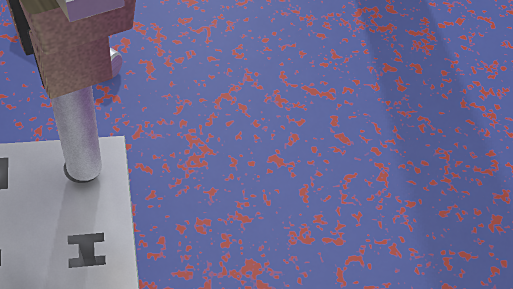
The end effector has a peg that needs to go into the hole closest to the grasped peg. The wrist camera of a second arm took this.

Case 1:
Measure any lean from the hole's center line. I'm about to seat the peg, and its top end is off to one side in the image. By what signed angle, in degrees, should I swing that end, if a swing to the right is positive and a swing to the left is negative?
-2°

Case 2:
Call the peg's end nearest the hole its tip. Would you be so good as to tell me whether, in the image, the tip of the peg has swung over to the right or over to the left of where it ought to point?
It has swung 2° over to the left.

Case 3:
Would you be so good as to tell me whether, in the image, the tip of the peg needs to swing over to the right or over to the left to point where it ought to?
It needs to swing 2° over to the right.

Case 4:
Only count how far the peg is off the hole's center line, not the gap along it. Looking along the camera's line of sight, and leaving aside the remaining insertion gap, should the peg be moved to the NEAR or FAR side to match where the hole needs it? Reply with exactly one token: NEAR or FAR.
FAR

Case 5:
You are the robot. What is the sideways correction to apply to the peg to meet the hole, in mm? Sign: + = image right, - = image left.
-1.0 mm

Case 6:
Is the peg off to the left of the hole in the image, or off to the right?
It's off to the right.
